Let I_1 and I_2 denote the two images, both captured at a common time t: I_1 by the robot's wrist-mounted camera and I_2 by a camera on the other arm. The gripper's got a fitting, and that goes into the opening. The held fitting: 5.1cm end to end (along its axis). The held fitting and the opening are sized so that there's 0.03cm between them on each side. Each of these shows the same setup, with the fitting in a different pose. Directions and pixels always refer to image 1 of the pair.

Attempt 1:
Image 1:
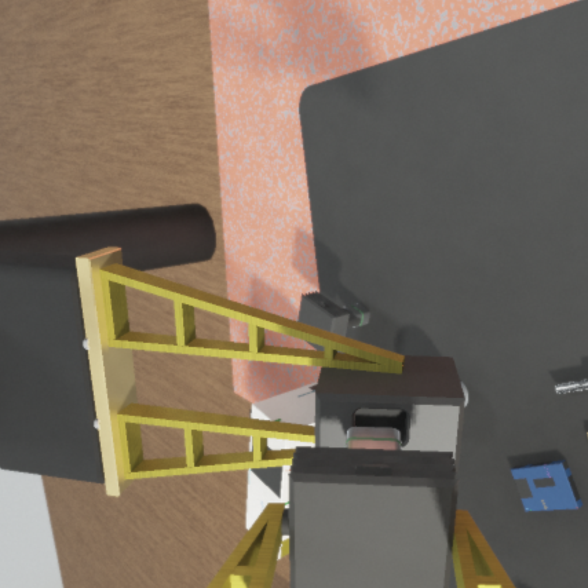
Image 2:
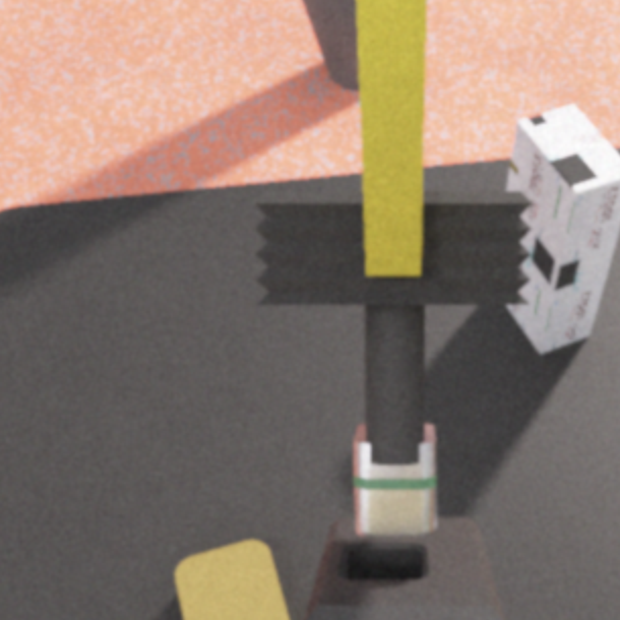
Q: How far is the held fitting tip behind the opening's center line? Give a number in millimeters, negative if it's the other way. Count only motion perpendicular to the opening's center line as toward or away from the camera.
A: +2.0

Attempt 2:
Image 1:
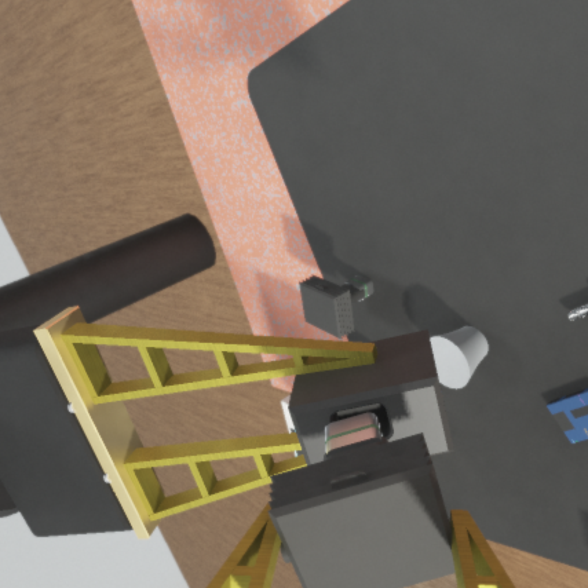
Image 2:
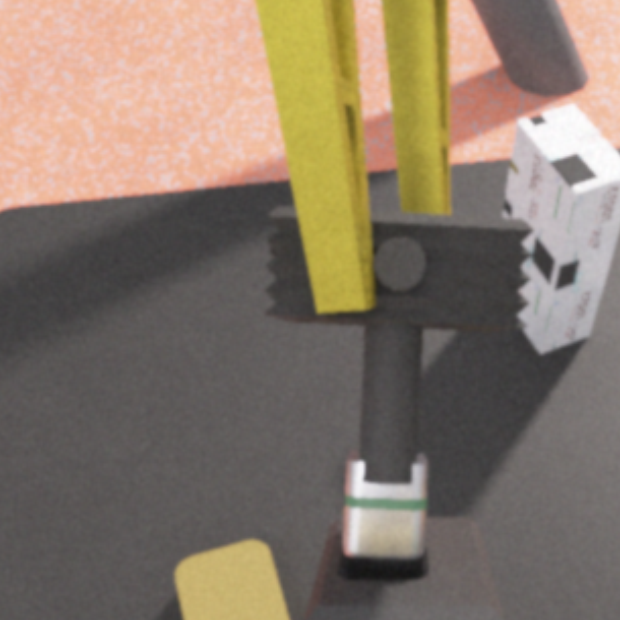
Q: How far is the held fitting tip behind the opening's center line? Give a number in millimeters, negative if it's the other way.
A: +0.6

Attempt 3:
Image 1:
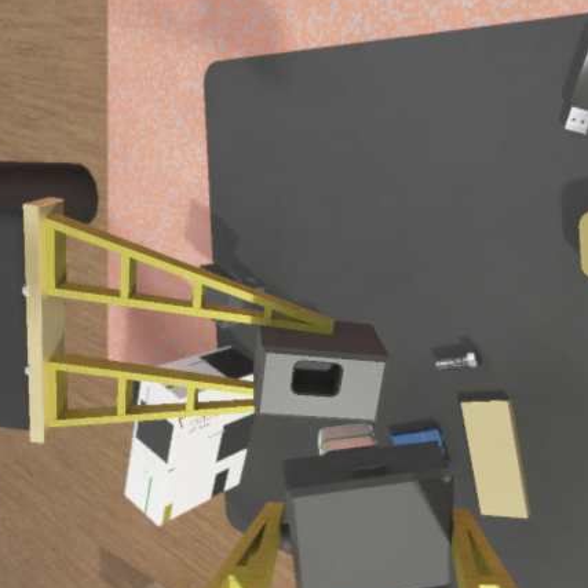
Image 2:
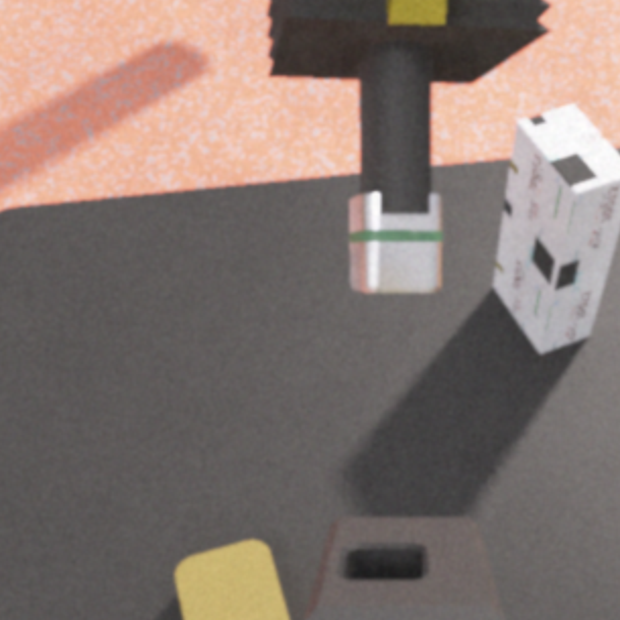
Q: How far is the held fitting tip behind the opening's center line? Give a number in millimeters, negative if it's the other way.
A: +3.5
